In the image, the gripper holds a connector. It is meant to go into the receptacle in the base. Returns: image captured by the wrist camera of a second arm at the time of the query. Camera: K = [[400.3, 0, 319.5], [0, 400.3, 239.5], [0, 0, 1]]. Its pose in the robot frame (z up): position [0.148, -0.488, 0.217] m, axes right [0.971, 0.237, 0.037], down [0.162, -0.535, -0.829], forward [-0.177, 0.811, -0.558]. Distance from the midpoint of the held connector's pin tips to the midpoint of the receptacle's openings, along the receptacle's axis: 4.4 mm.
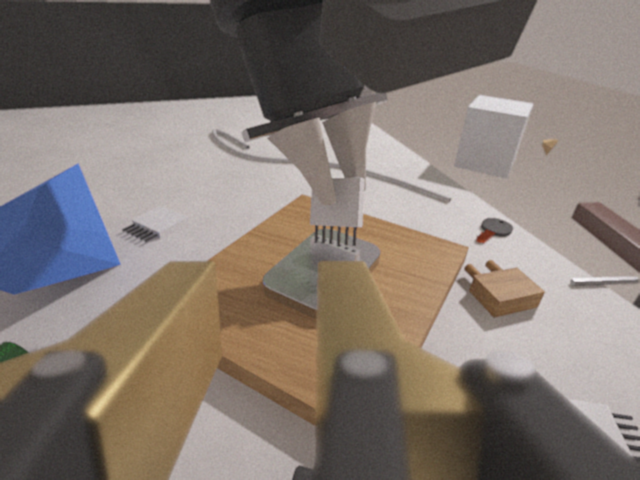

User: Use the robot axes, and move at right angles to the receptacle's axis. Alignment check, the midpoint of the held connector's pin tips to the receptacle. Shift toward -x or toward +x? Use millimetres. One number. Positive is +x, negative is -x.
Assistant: -1
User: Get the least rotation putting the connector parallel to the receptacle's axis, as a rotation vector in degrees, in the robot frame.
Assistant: [32, 7, 0]
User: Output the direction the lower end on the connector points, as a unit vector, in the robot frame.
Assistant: [0.11, -0.52, -0.85]
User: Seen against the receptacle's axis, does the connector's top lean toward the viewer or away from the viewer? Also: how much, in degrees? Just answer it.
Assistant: away, 32.3 degrees
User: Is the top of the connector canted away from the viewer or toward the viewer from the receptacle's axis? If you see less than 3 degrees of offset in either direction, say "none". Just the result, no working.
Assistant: away
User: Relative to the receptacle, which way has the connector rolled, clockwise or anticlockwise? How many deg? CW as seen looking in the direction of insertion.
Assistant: anticlockwise, 0.1 degrees
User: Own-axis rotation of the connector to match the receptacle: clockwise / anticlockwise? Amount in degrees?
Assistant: clockwise, 0.1 degrees
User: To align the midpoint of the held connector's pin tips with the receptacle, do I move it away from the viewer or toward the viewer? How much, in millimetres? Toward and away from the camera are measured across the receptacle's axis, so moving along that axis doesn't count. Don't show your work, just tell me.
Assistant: away, 7 mm
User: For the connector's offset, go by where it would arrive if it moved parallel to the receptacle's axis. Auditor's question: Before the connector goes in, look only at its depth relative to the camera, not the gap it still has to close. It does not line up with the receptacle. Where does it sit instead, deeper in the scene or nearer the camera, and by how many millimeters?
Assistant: Nearer the camera, 7 mm
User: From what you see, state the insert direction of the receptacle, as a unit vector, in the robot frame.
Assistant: [0.00, 0.00, -1.00]
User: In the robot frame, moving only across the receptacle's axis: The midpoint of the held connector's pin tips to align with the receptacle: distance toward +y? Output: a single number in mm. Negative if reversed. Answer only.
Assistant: +7
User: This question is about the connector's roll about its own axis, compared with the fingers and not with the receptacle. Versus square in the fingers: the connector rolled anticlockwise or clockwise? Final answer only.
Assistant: anticlockwise
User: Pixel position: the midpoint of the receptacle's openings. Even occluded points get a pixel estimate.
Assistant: (335, 243)
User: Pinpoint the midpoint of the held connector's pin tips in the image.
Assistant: (334, 244)
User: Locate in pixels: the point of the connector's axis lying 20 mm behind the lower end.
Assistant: (336, 210)
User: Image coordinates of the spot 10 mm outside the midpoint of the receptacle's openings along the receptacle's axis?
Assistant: (336, 230)
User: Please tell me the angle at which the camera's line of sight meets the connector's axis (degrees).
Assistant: 87.8 degrees
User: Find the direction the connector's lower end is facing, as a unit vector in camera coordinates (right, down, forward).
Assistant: [-0.05, 1.00, 0.03]
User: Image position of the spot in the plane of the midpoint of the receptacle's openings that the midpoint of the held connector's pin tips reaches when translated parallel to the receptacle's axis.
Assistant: (334, 250)
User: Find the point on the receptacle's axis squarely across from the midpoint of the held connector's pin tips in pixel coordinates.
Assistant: (335, 237)
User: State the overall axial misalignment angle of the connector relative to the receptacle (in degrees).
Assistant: 32.3 degrees
